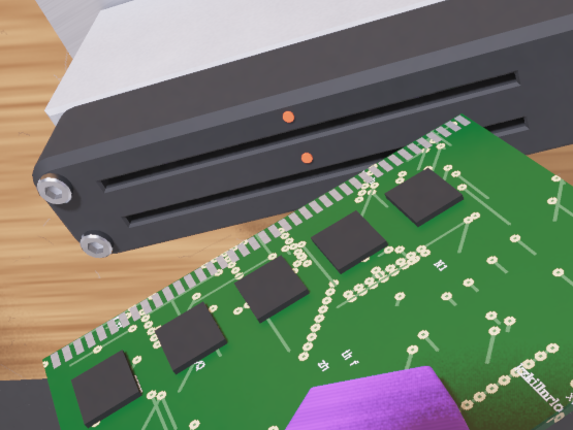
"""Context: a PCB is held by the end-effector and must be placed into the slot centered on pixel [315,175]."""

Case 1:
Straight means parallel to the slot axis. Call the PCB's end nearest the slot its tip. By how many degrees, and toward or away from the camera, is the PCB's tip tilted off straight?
15 degrees, away from the camera.

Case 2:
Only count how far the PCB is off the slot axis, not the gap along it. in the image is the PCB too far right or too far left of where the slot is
too far left

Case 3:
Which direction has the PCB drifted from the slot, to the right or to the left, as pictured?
It has drifted to the left.

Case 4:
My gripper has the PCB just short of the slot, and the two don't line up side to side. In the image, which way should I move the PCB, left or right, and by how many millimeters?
Right, 7.6 mm

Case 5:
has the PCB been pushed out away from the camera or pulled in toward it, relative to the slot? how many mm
pulled in toward the camera, 3.5 mm

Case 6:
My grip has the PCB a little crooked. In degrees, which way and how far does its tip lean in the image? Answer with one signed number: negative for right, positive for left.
26°

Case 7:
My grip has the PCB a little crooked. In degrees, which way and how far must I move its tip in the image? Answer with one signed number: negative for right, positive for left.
-26°
